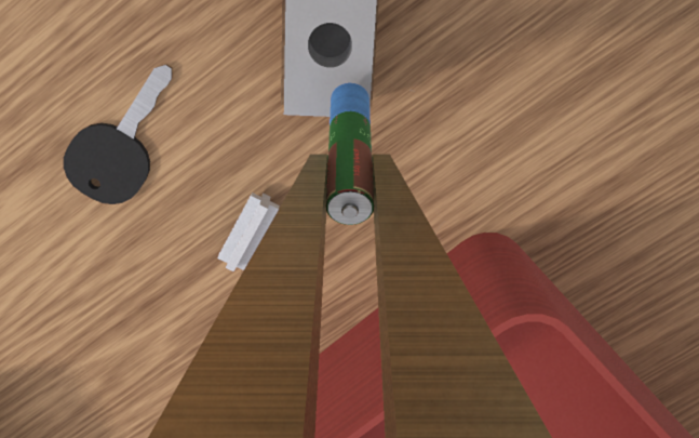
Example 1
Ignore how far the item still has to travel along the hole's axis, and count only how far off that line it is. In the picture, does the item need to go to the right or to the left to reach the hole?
It needs to go to the left.
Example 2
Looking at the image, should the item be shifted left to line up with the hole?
Yes
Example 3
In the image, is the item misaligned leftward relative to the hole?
No
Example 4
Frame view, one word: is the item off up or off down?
down
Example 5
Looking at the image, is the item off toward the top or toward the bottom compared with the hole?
It's off toward the bottom of the image.
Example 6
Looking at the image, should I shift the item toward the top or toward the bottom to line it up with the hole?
Shift it toward the top of the image.
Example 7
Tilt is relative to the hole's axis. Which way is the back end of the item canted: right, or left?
It's canted left.
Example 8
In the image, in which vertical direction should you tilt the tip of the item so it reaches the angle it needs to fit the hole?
Down
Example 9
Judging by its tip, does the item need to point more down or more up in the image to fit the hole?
down
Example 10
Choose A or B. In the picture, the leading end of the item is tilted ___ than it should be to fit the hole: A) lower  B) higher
B
